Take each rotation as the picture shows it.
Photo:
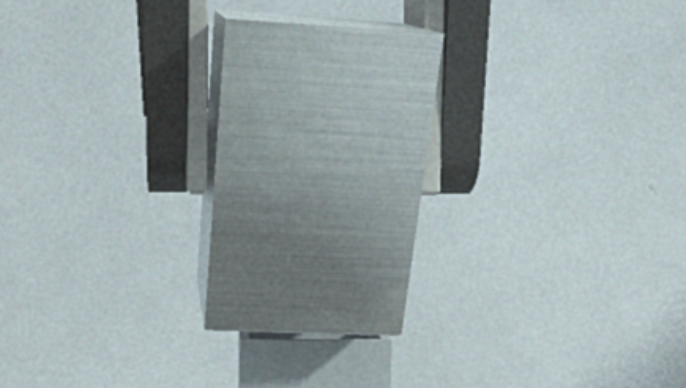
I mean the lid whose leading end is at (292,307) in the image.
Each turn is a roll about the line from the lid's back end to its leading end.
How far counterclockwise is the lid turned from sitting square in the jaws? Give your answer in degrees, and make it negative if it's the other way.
3

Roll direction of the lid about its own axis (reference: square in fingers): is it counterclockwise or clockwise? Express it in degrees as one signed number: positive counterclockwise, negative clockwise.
3
